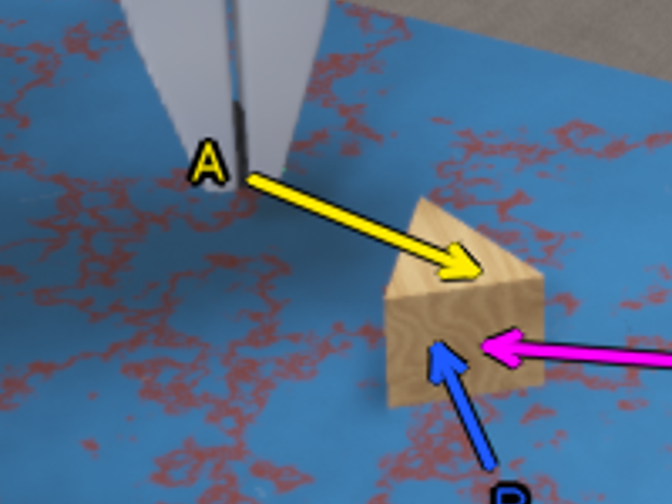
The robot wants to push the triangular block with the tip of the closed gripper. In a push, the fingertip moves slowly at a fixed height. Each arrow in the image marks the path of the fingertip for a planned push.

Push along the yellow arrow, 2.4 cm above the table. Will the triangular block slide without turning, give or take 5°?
No

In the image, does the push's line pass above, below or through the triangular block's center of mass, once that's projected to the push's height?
Above it

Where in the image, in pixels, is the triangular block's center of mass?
(450, 310)

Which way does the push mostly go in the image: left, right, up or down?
right

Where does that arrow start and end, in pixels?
From (252, 179) to (473, 271)
